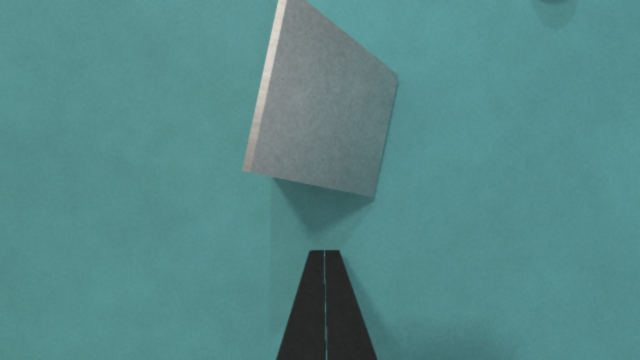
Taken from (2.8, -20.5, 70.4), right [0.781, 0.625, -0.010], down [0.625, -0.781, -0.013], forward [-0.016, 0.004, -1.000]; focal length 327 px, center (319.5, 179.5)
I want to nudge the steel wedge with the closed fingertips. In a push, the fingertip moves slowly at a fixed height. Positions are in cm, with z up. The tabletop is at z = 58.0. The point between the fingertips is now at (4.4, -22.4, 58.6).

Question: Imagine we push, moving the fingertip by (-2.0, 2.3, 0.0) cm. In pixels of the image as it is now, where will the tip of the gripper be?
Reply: (321, 171)

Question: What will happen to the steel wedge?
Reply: It slides along with almost no turn.
